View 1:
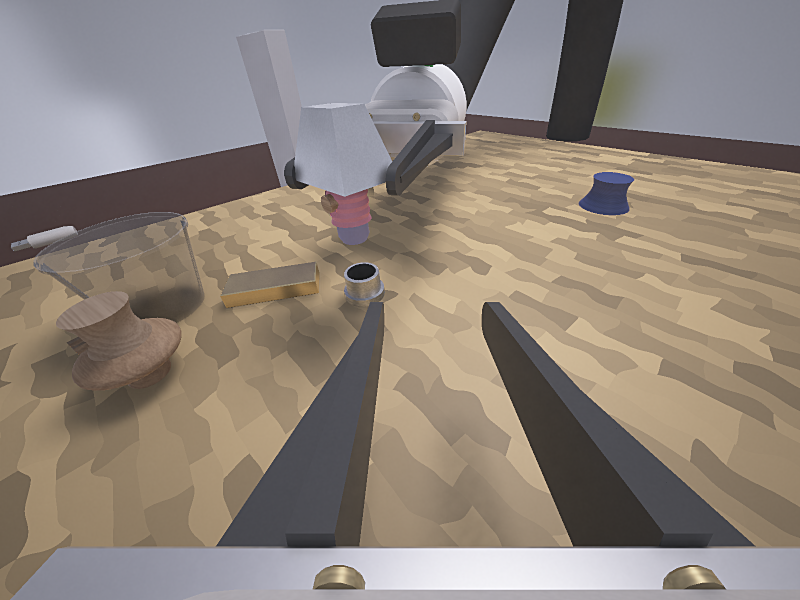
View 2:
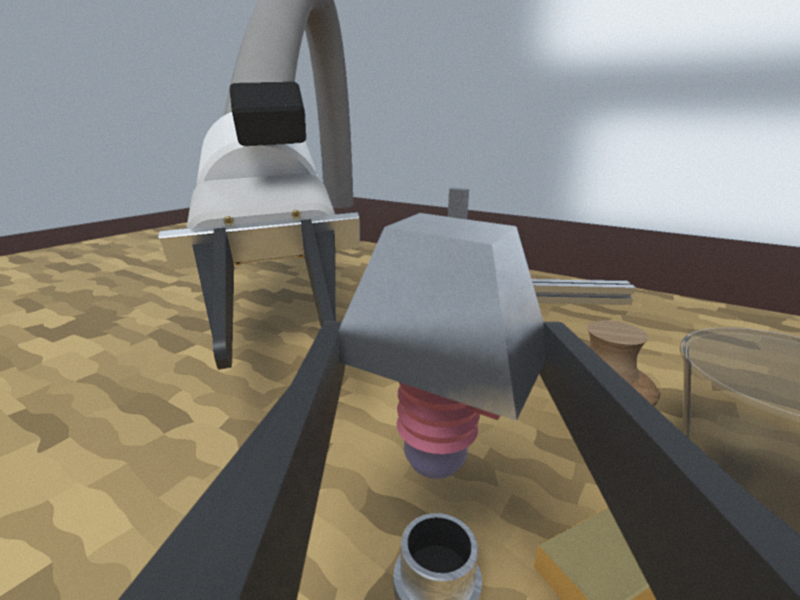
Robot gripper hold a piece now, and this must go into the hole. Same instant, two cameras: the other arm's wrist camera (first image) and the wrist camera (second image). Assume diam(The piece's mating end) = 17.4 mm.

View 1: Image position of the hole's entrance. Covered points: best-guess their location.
[361, 271]
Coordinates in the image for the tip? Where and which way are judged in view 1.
[354, 239]
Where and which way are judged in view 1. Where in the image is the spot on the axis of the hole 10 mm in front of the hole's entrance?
[359, 258]
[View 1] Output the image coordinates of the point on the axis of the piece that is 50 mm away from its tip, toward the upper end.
[338, 144]
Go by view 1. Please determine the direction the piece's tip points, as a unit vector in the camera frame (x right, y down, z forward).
[0.06, 0.82, 0.58]
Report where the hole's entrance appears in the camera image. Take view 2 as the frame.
[439, 543]
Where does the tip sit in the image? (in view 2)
[434, 459]
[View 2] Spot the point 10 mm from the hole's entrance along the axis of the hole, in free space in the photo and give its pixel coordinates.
[440, 517]
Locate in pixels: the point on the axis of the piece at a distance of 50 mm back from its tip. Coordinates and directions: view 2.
[446, 293]
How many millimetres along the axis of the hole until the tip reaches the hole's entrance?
25.9 mm
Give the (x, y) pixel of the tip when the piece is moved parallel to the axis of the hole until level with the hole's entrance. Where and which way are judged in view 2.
[431, 528]
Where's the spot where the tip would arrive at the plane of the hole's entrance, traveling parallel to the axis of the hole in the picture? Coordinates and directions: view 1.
[361, 276]
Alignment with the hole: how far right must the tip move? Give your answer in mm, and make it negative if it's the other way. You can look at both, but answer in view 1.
0.5
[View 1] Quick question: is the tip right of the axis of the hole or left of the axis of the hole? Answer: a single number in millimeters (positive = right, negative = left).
-0.5
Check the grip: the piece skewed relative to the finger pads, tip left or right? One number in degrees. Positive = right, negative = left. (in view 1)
1
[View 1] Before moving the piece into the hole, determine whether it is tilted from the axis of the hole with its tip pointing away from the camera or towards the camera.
Towards
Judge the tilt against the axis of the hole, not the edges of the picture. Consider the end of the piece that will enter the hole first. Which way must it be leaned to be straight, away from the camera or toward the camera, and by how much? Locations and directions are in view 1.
Away from the camera, 2°
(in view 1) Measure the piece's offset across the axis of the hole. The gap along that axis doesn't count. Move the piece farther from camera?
Yes
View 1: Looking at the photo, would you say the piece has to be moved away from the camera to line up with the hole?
Yes
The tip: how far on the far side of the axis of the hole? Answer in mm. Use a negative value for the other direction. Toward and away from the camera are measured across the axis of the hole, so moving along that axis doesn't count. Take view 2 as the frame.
4.6
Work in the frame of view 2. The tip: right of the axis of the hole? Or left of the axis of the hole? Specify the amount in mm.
Left, 2.6 mm
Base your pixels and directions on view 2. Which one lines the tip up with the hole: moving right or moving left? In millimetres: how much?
Right, 2.6 mm
